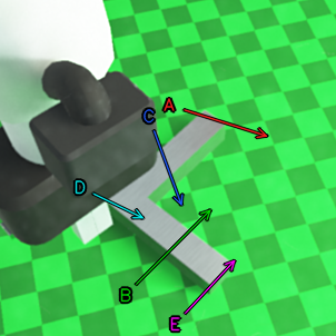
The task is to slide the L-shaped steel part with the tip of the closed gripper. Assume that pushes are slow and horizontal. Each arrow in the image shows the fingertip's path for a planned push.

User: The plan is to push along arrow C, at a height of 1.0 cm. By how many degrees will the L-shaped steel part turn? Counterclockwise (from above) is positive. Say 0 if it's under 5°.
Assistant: -8
